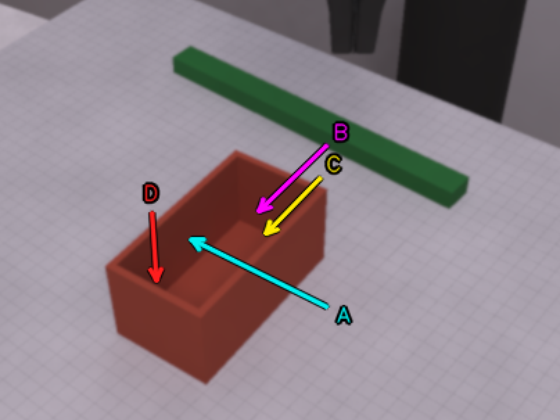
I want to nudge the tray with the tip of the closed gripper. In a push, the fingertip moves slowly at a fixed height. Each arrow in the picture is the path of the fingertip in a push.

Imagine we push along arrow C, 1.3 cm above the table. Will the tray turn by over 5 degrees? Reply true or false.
false
